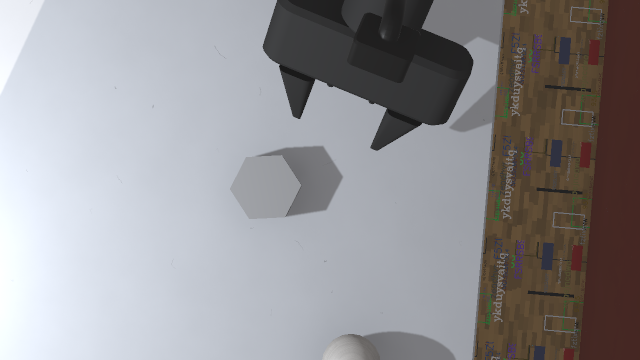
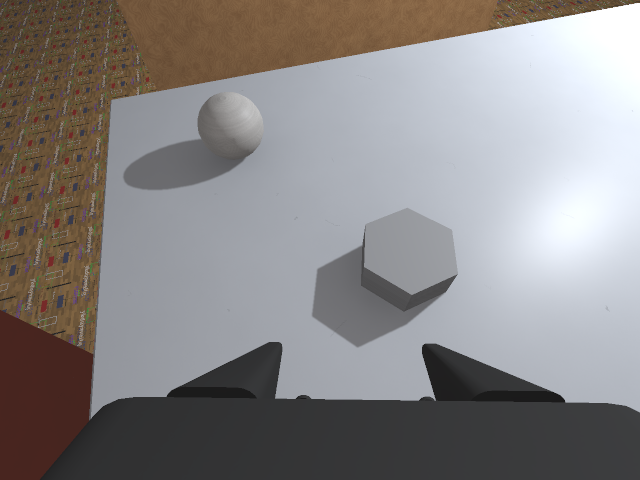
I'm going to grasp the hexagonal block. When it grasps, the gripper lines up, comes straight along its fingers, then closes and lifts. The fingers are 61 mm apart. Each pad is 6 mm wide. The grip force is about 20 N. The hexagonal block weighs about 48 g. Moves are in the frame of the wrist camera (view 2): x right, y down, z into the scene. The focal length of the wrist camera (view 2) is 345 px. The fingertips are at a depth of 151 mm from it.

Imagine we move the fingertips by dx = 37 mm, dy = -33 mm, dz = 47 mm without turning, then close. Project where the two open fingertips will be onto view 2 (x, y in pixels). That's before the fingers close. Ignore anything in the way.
(355, 265) and (462, 265)

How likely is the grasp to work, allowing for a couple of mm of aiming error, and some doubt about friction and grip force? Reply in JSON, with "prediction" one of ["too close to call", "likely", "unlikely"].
{"prediction": "likely"}

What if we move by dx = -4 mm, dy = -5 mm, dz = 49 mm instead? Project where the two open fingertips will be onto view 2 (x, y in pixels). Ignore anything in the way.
(285, 312) and (390, 313)

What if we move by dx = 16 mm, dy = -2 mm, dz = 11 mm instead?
(318, 335) and (448, 337)

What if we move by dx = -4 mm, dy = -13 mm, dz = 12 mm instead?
(276, 312) and (405, 313)
